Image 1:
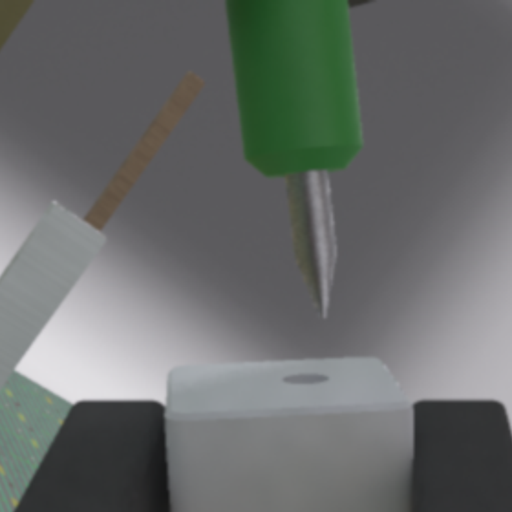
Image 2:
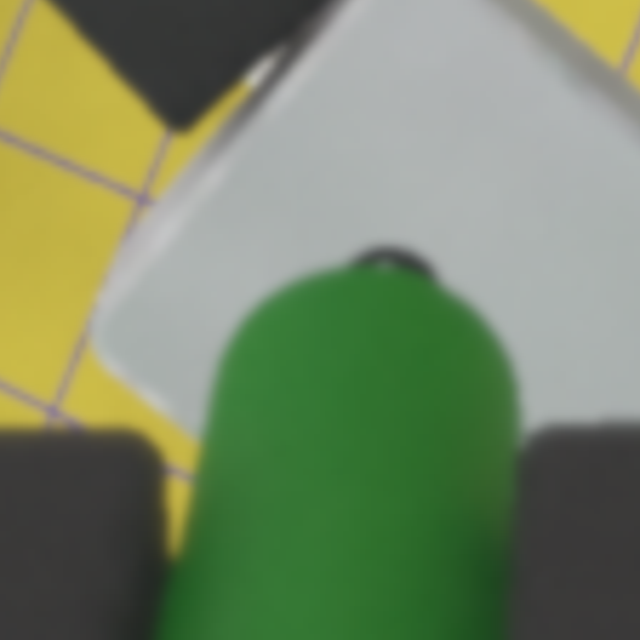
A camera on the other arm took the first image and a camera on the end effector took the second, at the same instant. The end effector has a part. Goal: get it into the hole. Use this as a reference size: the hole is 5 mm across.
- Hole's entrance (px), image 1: (305, 378)
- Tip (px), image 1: (323, 318)
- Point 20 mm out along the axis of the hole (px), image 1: (299, 188)
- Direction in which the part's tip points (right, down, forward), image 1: [0.11, 0.98, 0.16]
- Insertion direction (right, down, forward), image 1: [0.02, 0.96, 0.28]
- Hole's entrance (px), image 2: (388, 301)
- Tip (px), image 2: (384, 268)
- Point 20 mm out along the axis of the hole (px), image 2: (381, 400)
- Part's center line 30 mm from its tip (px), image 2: (350, 545)
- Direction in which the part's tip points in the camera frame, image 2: [-0.01, -0.44, 0.90]
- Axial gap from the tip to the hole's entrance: 7 mm
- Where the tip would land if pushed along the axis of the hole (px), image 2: (386, 239)
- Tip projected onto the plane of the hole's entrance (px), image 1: (324, 382)
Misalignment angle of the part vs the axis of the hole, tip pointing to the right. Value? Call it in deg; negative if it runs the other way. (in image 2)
2
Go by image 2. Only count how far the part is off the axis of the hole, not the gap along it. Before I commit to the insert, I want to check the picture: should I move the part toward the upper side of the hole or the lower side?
Move it toward the lower side in the picture.
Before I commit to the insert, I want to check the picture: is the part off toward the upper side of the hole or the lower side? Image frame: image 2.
It's off toward the upper side in the picture.
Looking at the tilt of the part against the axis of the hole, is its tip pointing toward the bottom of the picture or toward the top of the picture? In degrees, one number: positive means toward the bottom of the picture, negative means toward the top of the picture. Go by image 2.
-8
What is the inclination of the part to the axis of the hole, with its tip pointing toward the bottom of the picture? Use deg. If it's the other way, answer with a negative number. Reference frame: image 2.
-8
